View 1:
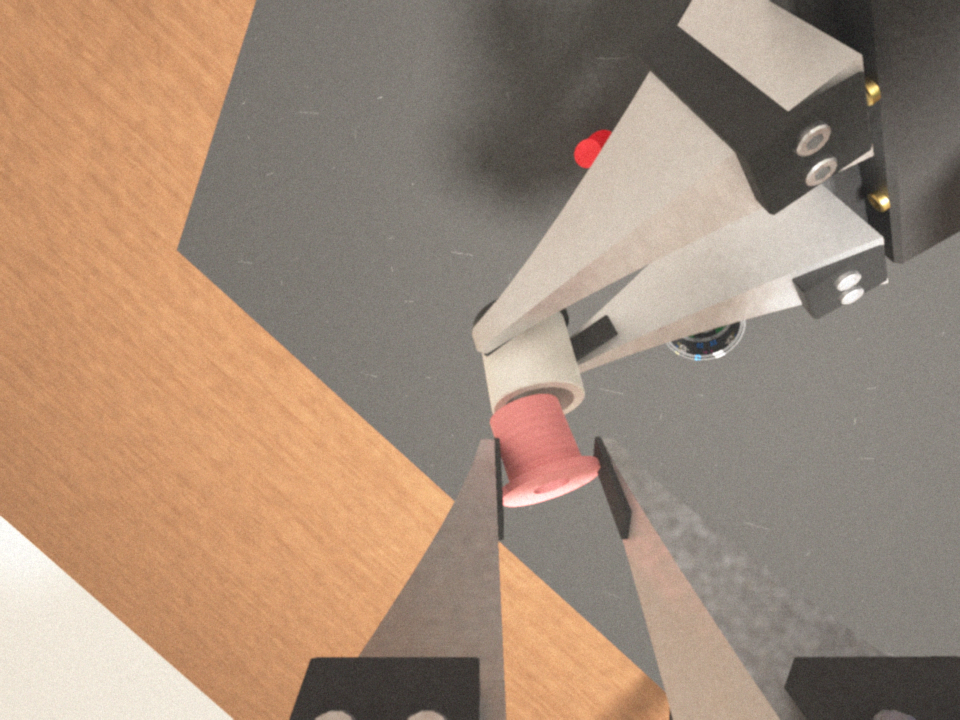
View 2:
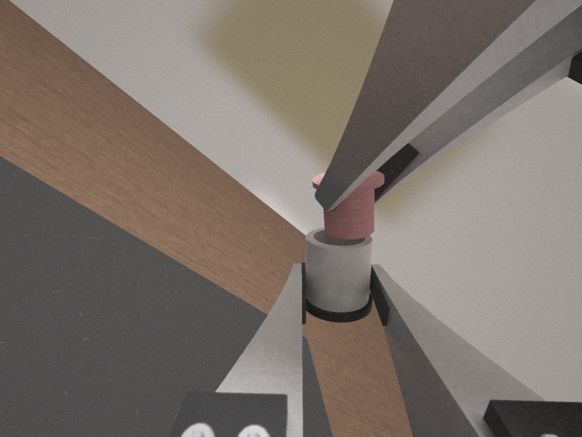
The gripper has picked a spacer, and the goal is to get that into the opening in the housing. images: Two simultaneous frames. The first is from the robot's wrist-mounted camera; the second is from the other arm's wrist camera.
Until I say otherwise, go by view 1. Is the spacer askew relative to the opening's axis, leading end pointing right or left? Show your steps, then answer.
Leading end at (524, 412)
20 mm back along its center line: (551, 486)
If it were straight, that would be at (540, 488)
The difference has a component of 11.7 px right
At about 4.22 px/mm, that's 11.7 / 4.22 = 2.8 mm
Its tail end leans asin(2.8 / 20) = 8° that way, so its leading end points left
Final answer: left
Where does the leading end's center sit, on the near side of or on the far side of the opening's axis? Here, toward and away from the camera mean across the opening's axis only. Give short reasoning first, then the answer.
View 1: leading end at (524, 412), opening at (538, 404)
View 2: leading end at (349, 228), opening at (338, 236)
Let g be the gap along the axis, d the offset away from view 1's camera, and s the offset to the right in view 1
s ≈ -4.2 mm
In view 1 it looks 1.2 mm out along the axis: 0.91 g + 0.41 d + 0.01 s = 1.2
In view 2 it looks 3.7 mm across the axis (right is positive): -0.93 d - 0.38 s = 3.7
Solving: g = 2.4 mm, d = -2.3 mm
Final answer: near side
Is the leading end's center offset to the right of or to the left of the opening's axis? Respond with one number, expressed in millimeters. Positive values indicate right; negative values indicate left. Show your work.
Leading end at (524, 412), opening at (538, 404)
Gap along the axis ≈ 2.3 mm
Pushed straight in, it lands at (522, 404)
Its miss has a component of 15.9 px left
Scale that way ≈ 3.81 px/mm
Offset = 15.9 / 3.81 = 4.2 mm
Final answer: -4.2
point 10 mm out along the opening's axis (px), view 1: (546, 439)
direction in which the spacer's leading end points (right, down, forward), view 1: [-0.28, -0.82, 0.49]
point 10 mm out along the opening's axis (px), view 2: (340, 210)
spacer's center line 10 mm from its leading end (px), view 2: (348, 204)
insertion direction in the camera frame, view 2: [0.00, 0.96, 0.27]
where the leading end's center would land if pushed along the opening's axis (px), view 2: (348, 234)
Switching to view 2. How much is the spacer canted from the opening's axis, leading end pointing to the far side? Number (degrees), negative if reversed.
7
